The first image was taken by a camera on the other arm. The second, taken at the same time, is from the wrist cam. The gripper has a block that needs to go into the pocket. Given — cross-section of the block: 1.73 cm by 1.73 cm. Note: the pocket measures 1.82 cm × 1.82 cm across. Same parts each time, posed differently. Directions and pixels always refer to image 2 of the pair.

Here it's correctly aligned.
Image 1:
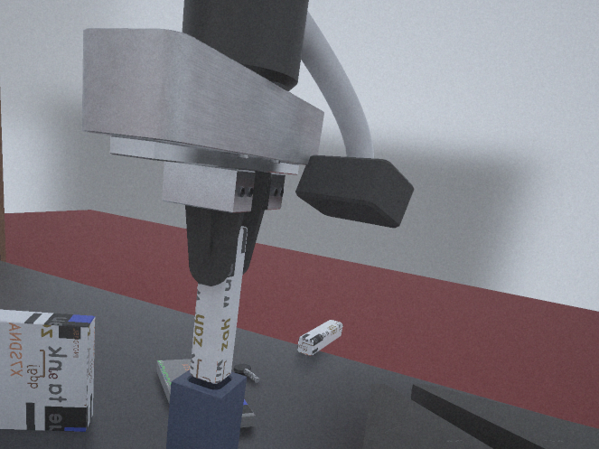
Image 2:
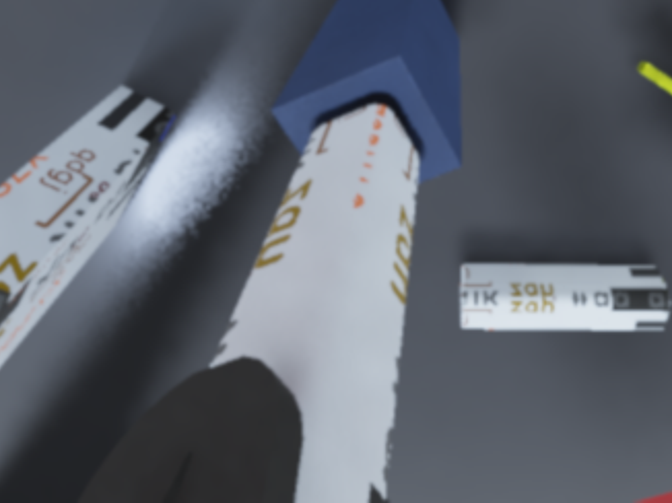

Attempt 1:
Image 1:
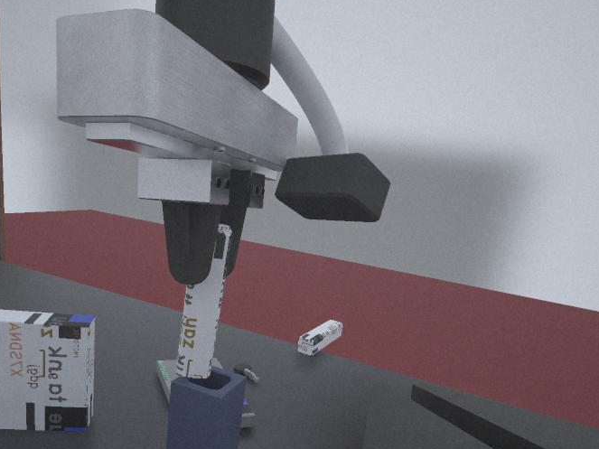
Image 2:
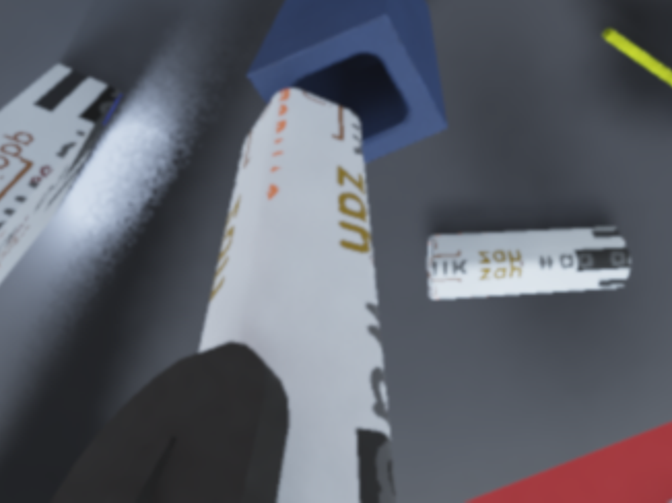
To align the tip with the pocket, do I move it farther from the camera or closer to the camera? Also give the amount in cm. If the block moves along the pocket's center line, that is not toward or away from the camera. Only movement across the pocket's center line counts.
0.67 cm closer
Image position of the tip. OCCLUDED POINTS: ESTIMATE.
(302, 132)

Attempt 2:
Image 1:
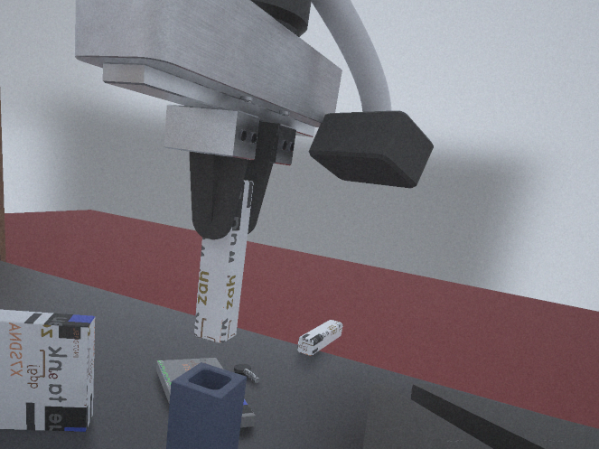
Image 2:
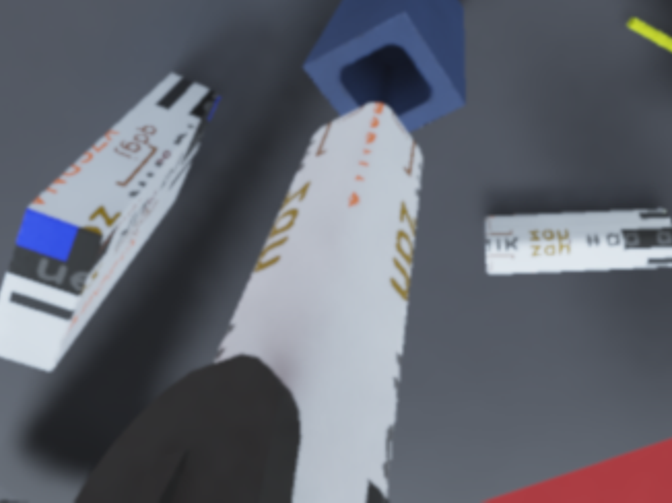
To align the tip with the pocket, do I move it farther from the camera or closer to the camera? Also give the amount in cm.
0.03 cm farther
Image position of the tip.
(369, 146)

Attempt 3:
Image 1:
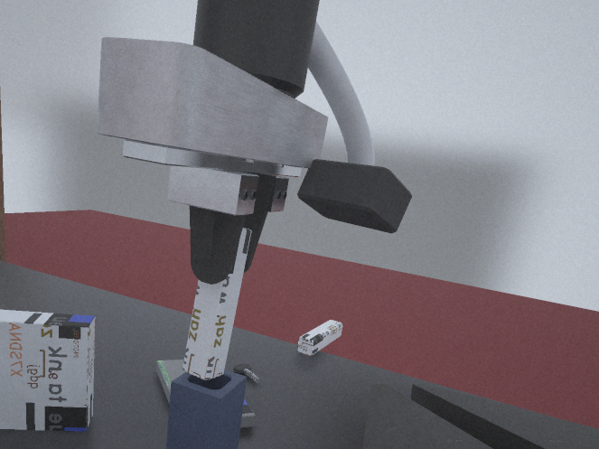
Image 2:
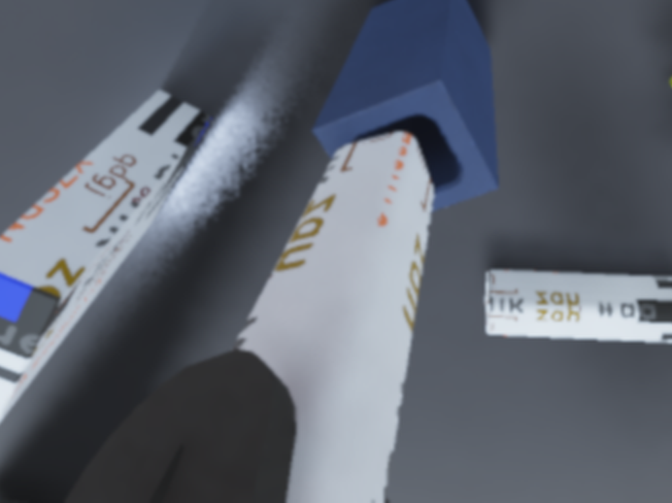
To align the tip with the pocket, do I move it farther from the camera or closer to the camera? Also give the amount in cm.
0.27 cm closer
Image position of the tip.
(385, 174)
